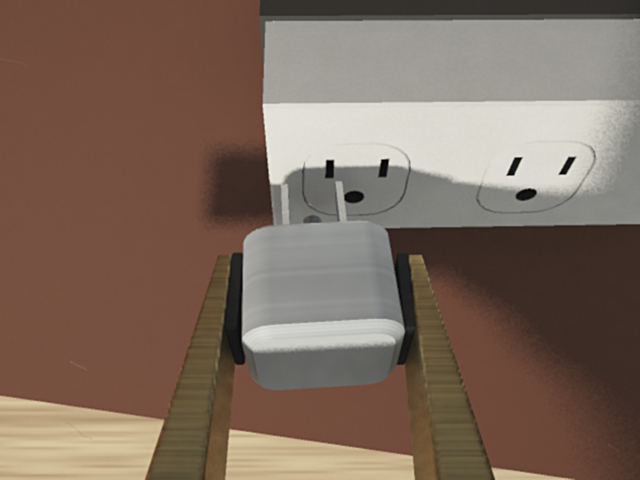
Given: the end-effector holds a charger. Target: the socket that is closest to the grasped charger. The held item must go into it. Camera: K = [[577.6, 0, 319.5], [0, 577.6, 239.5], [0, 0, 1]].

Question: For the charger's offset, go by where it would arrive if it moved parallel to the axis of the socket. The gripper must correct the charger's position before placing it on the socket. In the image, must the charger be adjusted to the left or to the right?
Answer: To the right

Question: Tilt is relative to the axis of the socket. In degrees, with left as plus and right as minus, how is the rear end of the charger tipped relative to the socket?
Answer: -2.4°

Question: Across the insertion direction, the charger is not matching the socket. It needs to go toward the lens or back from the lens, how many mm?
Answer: Toward the lens, 3.7 mm.

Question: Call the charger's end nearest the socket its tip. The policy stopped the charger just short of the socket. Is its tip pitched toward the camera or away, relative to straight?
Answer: Its tip is pitched away from the camera.

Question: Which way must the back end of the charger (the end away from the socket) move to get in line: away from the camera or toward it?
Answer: Away from the camera
